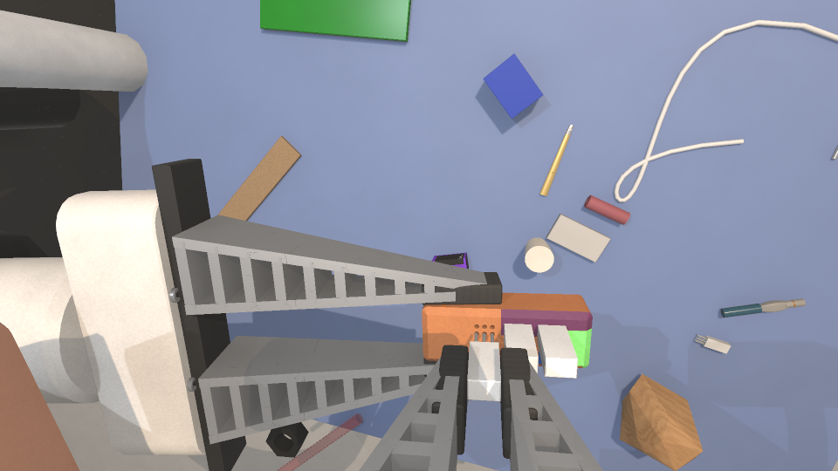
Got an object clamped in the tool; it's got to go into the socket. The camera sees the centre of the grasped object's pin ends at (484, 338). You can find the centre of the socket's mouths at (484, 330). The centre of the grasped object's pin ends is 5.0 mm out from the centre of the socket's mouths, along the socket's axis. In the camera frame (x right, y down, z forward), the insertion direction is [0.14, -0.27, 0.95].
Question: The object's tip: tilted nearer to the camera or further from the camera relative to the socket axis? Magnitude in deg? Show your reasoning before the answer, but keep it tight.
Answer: If it were straight, the object would be seen about 28° from end-on
It's seen about 28° from end-on
Its rear end leans 28 - 28 = 0°
=> 0°

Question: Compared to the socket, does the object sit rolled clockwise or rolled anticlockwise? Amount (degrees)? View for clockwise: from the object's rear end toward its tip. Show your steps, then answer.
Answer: Across its tip, its midline runs from (474, 337) to (493, 338)
Matched to the socket, that would run from (474, 337) to (493, 338)
So it's rolled about 0°
=> 0°

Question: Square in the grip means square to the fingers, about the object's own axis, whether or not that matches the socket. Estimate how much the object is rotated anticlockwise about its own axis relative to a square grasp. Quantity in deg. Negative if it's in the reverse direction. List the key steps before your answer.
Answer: Across its tip, its midline runs from (474, 337) to (493, 338)
Square in the fingers, that would run from (474, 337) to (493, 338)
So it's rolled about 0°
=> 0

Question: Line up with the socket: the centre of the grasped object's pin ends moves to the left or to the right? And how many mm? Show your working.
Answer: Tip at (484, 338), socket at (484, 330)
Gap along the axis ≈ 5.0 mm
Pushed straight in, it lands at (484, 330)
Its miss has a component of 0.4 px to the left
Scale that way ≈ 3.07 px/mm
Offset = 0.4 / 3.07 = 0.1 mm
=> right, 0.1 mm

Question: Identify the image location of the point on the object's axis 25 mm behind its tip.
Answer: (484, 384)

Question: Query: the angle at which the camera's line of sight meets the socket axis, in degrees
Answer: 28°

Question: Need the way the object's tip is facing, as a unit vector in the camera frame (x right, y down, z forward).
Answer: [0.14, -0.27, 0.95]

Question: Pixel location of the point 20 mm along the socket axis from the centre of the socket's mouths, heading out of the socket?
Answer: (484, 363)

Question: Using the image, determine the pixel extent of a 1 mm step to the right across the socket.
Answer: 3.1

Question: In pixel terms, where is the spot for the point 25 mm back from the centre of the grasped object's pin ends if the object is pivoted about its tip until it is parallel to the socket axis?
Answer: (483, 383)

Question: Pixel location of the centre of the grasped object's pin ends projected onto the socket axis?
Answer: (484, 338)
